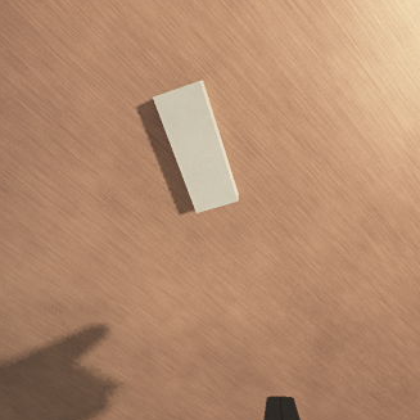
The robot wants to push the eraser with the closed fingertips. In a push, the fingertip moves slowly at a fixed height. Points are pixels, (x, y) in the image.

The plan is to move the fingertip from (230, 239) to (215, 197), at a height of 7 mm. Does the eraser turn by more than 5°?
No
